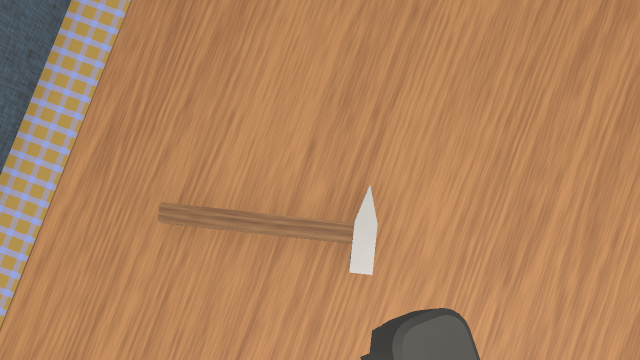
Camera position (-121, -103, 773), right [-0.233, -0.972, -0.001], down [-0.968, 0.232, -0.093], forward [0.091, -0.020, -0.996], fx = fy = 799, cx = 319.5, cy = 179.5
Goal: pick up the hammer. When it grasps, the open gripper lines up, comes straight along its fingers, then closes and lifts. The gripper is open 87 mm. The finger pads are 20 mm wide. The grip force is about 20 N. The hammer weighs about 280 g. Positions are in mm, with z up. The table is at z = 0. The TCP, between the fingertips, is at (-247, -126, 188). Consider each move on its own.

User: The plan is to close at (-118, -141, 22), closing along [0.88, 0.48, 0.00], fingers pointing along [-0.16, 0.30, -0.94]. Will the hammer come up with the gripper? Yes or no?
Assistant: No

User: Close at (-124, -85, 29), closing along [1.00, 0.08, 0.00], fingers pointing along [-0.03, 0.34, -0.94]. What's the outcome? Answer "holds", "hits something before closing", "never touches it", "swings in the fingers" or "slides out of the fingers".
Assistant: never touches it

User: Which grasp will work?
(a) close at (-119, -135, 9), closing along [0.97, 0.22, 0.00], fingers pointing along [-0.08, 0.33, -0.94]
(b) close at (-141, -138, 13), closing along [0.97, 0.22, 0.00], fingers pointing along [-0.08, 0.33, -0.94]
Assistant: (a)

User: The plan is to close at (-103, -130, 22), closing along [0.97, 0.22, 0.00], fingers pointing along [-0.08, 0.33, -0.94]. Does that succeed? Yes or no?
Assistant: No

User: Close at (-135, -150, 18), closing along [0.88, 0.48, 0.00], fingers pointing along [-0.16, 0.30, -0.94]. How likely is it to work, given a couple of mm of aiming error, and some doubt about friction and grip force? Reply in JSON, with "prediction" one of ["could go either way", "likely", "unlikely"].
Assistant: {"prediction": "unlikely"}

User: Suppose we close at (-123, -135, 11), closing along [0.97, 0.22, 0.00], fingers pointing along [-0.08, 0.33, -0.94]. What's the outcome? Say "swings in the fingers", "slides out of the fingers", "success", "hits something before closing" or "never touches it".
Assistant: success

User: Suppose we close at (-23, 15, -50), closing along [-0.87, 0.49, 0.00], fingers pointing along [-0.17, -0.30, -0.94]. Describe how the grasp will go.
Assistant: A finger hits the table on the way in.

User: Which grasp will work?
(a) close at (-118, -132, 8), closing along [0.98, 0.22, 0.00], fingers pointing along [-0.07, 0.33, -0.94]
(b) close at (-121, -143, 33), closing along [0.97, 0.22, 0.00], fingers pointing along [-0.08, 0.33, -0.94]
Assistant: (a)
